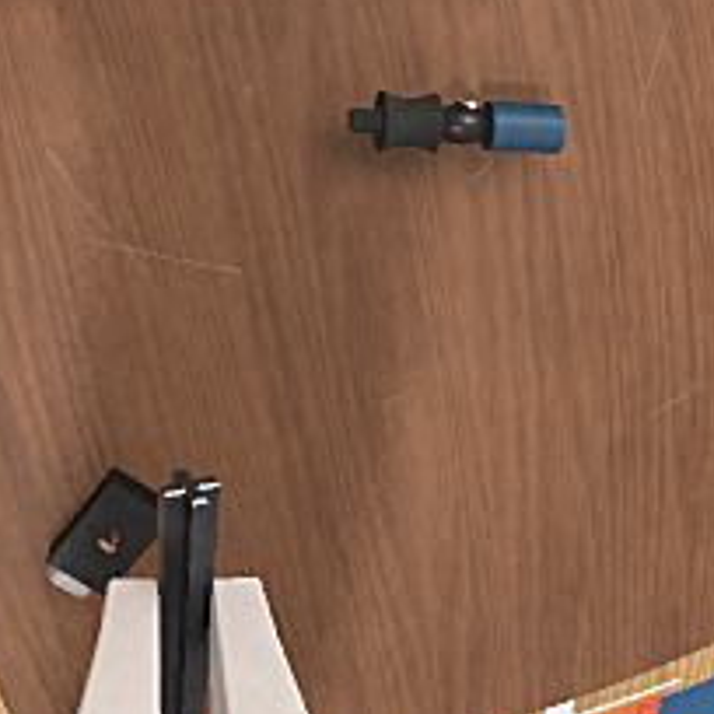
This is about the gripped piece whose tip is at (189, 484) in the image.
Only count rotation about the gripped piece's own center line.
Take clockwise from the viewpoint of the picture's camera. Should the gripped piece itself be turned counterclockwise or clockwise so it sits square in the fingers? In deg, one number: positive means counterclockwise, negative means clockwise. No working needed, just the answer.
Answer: -19
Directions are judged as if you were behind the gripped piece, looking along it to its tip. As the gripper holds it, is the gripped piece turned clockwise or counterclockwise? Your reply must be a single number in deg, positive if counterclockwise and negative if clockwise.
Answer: -19
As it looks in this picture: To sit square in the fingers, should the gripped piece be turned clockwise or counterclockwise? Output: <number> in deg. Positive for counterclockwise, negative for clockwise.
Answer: -19
